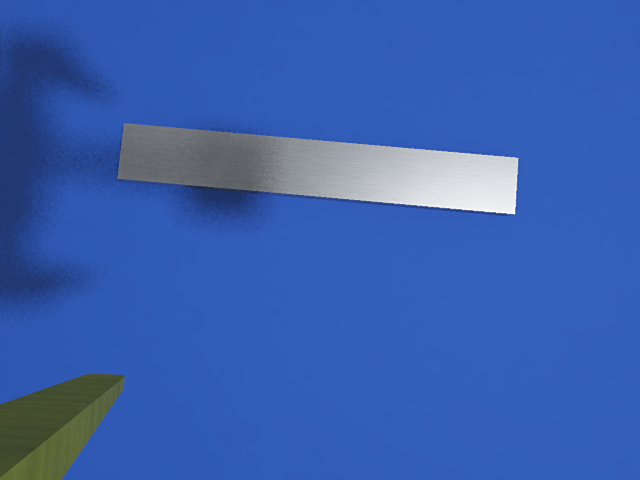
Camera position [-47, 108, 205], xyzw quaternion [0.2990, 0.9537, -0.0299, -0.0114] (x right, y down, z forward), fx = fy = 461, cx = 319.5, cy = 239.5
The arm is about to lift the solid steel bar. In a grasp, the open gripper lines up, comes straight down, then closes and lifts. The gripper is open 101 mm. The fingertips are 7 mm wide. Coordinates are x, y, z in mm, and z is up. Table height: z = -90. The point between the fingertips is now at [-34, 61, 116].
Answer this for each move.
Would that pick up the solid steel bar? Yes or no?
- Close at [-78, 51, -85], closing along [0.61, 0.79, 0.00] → Yes
